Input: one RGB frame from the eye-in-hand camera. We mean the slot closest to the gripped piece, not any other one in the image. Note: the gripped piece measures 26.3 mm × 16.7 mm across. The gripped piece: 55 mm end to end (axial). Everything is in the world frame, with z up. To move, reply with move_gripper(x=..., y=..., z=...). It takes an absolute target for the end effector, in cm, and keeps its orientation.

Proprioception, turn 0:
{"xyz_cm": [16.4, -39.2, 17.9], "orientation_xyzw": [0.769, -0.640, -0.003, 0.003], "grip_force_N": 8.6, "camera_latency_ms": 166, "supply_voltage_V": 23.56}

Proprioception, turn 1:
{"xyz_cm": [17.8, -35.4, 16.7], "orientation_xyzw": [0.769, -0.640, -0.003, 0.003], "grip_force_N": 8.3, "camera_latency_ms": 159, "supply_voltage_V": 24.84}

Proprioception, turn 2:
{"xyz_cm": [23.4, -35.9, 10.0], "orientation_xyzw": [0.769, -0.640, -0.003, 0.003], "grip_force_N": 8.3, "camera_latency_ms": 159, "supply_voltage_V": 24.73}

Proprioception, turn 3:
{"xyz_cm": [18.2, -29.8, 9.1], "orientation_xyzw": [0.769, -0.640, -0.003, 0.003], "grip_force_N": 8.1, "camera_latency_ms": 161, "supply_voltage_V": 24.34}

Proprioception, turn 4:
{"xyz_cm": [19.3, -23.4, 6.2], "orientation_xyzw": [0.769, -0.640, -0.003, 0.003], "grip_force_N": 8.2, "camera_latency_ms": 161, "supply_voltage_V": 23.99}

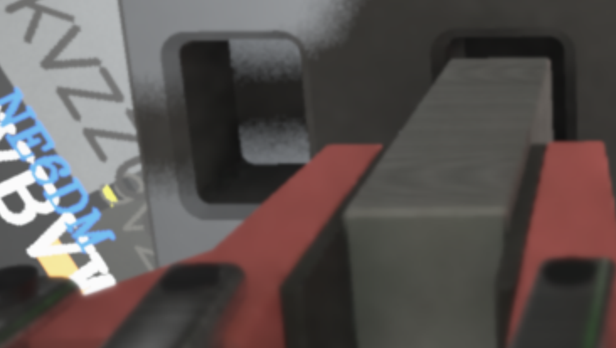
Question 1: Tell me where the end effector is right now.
[19.3, -23.4, 6.2]

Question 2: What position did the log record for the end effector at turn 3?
[18.2, -29.8, 9.1]
